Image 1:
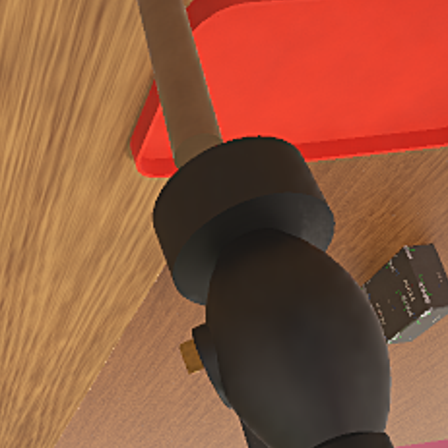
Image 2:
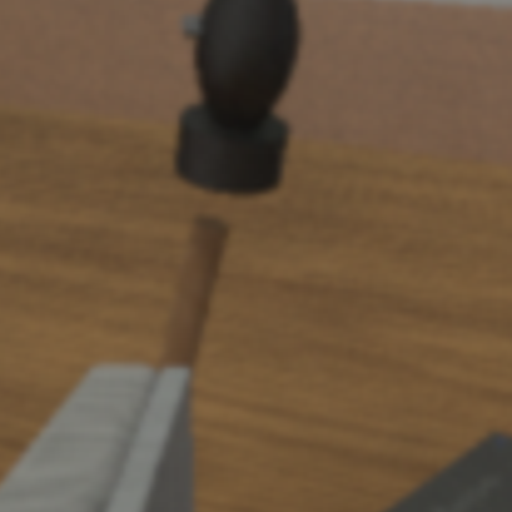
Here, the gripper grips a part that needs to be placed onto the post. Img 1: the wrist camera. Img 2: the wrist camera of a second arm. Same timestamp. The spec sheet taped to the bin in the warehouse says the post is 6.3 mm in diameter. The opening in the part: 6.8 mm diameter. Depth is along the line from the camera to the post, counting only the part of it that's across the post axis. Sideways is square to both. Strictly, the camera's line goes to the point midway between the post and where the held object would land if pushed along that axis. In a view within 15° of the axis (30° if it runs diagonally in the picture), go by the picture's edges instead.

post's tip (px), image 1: (199, 154)
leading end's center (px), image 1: (227, 197)
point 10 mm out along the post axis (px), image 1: (212, 208)
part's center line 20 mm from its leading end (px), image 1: (284, 326)
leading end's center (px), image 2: (227, 174)
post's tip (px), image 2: (212, 223)
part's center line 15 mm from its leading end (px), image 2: (240, 89)
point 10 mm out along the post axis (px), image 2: (226, 167)
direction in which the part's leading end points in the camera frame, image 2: [-0.18, 0.88, 0.43]
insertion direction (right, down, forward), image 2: [-0.27, 0.91, 0.33]
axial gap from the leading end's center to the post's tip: 9 mm
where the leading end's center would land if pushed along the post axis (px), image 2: (213, 227)
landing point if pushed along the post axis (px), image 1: (213, 146)
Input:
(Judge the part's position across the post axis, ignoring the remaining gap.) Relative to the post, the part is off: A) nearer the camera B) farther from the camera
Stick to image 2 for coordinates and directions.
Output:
A
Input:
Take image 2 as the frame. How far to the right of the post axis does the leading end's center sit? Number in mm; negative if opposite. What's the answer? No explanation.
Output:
0
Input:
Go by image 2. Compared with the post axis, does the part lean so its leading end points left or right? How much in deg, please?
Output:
5° right
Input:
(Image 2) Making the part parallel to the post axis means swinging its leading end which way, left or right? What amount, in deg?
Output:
5° left
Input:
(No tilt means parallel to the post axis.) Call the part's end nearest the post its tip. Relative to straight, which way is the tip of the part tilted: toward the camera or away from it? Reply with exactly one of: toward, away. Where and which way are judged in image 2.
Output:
away
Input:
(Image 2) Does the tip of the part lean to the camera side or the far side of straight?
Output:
It leans to the far side, by 6°.
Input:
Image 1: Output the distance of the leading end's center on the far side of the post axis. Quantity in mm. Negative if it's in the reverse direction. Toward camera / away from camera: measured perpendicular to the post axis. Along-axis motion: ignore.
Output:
0
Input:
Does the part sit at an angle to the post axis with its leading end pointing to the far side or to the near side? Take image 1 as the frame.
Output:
near side
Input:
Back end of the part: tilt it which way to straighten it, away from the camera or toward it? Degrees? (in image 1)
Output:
Toward the camera, 6°
